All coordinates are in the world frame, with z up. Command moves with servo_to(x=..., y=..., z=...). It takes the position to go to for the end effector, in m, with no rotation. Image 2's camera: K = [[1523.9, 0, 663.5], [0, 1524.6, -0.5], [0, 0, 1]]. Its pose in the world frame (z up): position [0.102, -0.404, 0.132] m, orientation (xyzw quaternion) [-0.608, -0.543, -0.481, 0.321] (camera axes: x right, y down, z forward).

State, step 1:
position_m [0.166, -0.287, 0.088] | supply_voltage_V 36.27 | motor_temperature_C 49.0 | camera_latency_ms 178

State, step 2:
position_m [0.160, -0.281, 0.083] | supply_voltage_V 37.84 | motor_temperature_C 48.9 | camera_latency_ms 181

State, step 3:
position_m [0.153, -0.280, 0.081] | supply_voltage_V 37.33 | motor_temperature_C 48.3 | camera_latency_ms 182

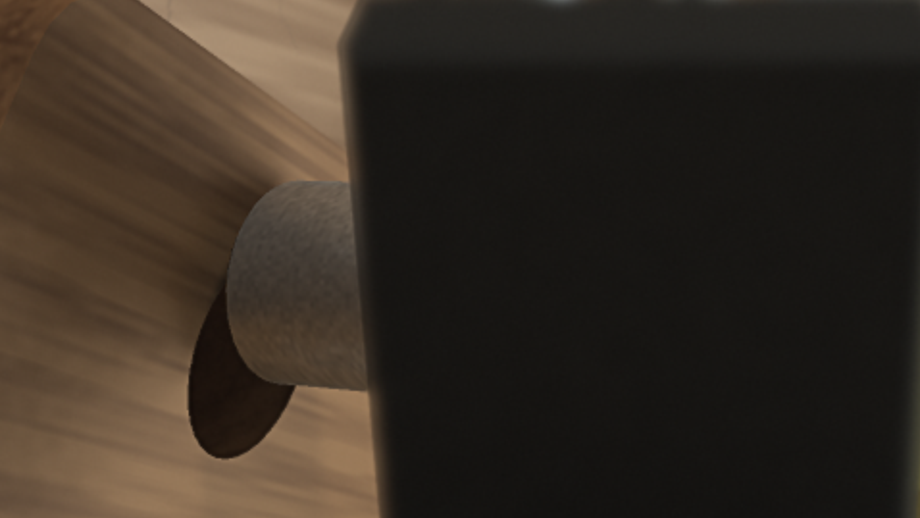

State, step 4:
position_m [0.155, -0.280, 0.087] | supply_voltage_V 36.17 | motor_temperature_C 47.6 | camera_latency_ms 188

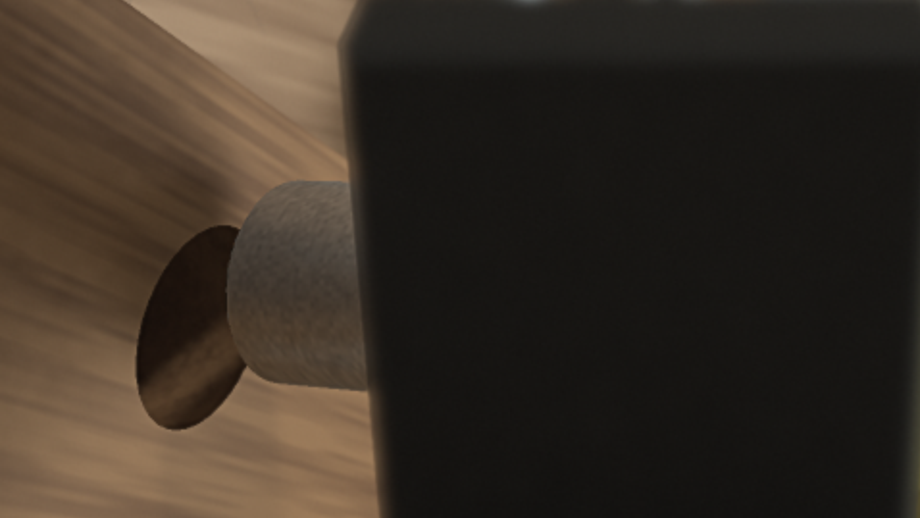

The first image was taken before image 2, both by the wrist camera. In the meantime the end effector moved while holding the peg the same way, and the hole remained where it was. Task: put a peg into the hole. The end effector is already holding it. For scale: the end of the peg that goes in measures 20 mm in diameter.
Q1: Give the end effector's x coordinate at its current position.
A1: 0.155 m

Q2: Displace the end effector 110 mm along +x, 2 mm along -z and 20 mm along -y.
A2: servo_to(x=0.265, y=-0.300, z=0.085)
